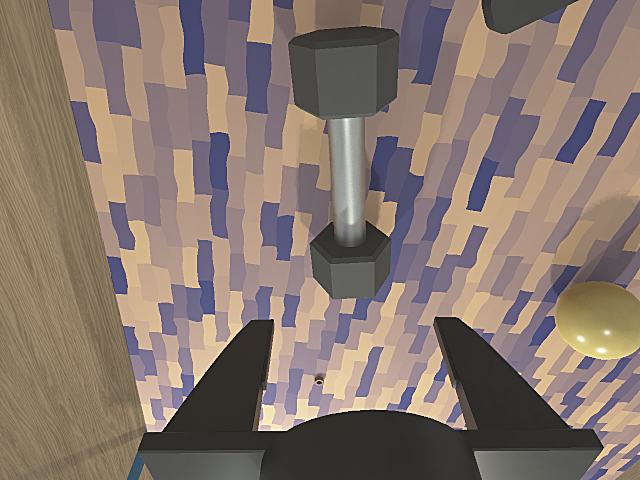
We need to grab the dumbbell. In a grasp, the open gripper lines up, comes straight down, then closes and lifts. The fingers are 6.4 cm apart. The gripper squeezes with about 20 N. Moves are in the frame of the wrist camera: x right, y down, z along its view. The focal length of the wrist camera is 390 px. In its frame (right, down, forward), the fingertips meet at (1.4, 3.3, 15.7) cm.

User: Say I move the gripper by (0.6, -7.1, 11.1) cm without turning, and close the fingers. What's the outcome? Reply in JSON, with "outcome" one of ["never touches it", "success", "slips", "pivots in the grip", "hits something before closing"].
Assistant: {"outcome": "slips"}

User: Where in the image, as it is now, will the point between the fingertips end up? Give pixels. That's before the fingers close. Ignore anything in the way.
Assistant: (348, 184)

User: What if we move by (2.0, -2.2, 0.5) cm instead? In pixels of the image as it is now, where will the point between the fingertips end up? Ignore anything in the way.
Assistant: (400, 266)

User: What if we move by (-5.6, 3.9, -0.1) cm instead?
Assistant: (212, 419)

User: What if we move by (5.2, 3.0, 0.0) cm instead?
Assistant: (483, 395)

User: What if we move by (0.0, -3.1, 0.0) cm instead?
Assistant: (353, 244)

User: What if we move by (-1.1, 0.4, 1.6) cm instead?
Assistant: (325, 322)

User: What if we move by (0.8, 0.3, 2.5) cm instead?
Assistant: (366, 316)

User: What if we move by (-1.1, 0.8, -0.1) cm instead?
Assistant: (326, 343)

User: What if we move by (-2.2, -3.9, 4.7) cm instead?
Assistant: (303, 228)
